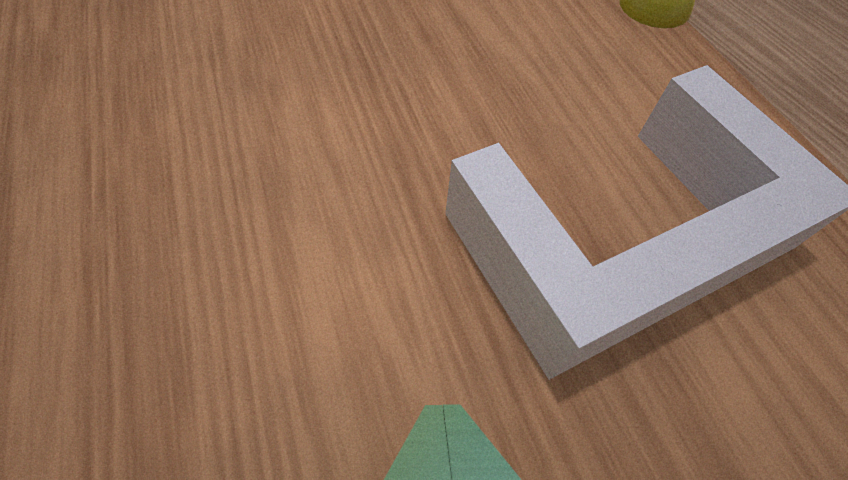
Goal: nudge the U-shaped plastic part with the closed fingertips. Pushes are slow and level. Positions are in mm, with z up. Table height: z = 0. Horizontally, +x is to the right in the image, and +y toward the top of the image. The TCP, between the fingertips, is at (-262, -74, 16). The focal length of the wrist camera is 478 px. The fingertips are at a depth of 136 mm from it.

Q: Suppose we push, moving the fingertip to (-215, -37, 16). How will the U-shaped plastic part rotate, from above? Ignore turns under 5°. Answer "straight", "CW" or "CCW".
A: straight

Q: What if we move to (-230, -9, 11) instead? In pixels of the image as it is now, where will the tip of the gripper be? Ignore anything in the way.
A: (522, 240)
